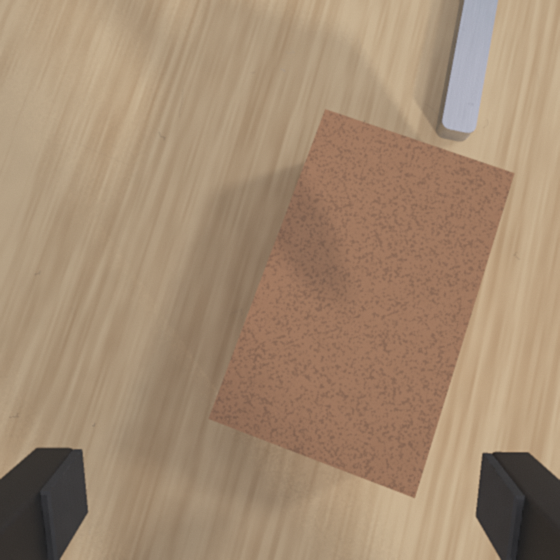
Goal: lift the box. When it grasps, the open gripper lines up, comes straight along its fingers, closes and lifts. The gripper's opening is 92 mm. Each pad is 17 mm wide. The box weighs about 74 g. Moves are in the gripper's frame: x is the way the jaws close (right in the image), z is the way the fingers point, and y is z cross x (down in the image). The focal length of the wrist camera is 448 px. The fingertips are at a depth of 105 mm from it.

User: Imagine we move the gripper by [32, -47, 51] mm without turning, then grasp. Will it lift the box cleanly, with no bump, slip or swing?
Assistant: No.

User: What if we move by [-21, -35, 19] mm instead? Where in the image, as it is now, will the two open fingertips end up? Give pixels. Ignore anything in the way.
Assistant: [26, 314] and [376, 317]

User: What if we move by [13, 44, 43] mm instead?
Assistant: [187, 513] and [450, 516]
